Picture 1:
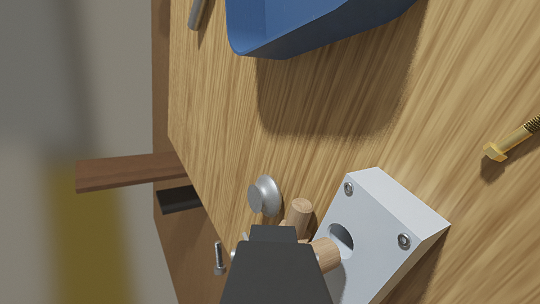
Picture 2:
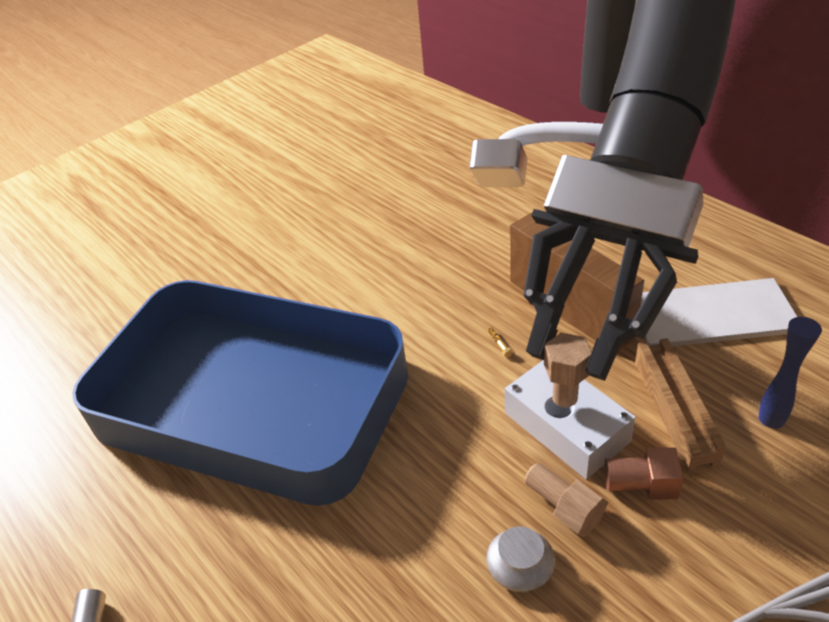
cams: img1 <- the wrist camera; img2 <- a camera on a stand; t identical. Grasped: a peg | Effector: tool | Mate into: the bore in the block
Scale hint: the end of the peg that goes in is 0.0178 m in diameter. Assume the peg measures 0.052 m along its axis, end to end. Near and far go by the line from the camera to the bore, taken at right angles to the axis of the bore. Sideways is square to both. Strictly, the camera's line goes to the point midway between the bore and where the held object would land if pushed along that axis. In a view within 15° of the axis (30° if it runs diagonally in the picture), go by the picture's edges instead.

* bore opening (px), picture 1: [339, 240]
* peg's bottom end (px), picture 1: [331, 251]
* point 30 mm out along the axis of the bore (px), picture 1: [301, 257]
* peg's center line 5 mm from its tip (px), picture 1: [324, 254]
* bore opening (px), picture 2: [559, 406]
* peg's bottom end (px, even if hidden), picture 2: [565, 399]
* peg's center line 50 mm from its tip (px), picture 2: [568, 351]
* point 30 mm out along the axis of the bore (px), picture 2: [561, 379]
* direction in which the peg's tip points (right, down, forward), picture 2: [0.09, 0.72, 0.69]
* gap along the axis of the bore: 8 mm
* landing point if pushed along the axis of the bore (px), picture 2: [564, 406]
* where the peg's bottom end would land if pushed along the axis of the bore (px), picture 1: [340, 247]
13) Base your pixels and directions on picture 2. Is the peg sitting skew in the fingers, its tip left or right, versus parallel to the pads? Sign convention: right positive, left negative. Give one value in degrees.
0
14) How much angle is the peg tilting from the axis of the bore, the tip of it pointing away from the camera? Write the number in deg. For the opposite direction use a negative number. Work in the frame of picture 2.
0
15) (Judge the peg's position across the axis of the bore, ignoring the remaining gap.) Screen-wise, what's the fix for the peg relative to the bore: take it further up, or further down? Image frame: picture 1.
Take it further up on the screen.
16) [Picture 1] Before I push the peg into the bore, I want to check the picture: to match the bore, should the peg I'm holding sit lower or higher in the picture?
higher
